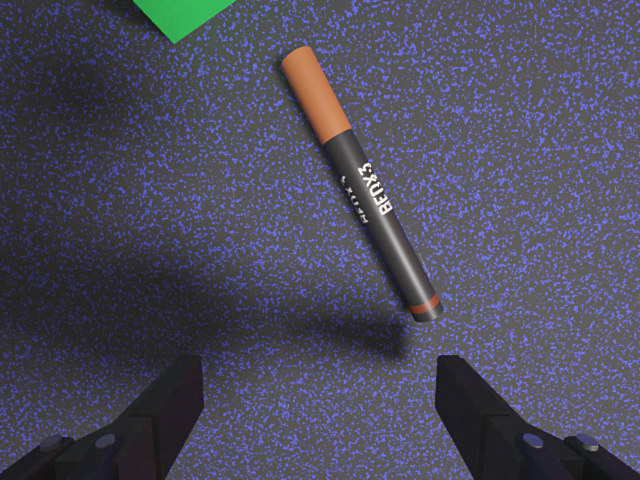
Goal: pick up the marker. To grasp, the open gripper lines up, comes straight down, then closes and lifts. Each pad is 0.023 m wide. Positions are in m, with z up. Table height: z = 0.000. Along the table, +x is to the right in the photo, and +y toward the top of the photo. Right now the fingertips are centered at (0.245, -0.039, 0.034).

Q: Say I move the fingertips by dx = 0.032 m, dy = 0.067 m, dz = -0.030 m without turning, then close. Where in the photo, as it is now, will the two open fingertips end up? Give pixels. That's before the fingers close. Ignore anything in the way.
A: (280, 225) and (482, 224)

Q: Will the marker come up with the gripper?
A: Yes
